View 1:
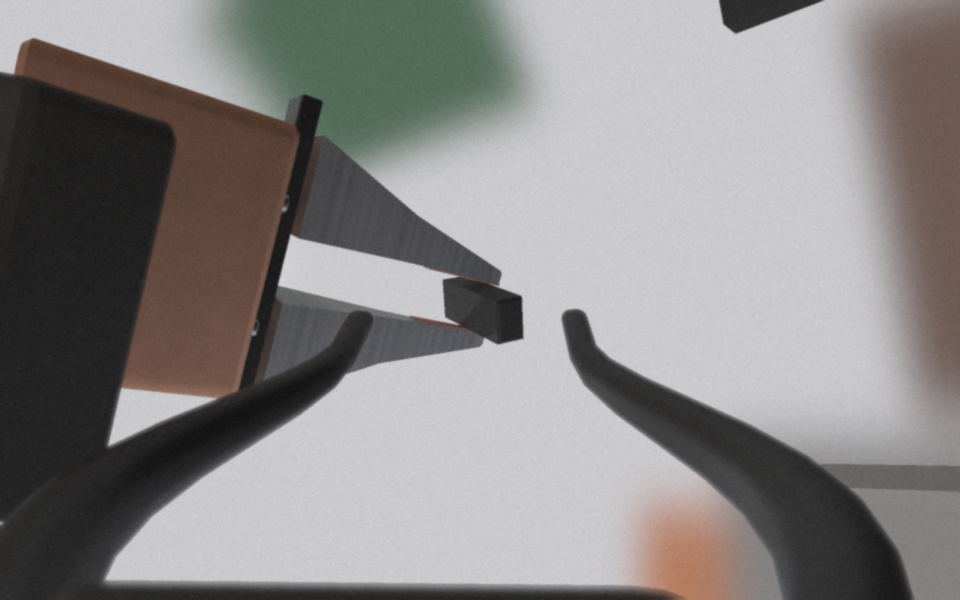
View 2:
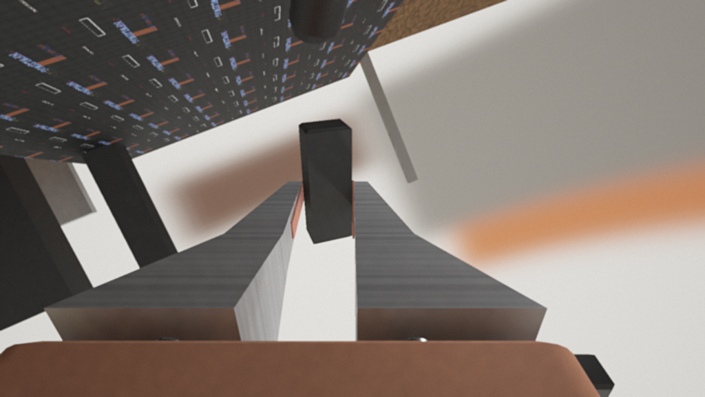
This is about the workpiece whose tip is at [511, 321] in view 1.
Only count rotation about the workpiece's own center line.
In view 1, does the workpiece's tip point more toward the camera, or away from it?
Toward
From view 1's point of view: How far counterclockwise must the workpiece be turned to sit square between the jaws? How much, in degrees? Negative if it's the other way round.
-21
